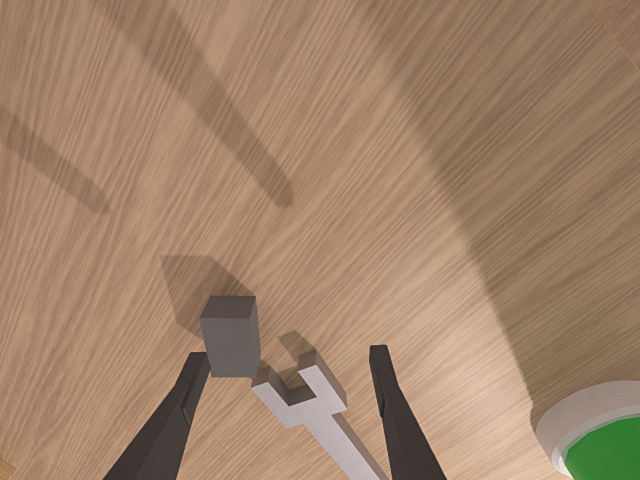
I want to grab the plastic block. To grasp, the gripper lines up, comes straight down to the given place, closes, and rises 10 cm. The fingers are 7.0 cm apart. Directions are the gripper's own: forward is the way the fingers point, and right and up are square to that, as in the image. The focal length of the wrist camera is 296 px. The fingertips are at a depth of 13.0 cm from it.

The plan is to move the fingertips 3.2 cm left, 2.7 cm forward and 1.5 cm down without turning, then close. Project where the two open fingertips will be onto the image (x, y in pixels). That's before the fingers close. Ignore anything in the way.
(170, 341) and (300, 336)

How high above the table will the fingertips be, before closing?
1.2 cm

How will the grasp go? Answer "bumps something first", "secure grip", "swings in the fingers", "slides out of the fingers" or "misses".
secure grip
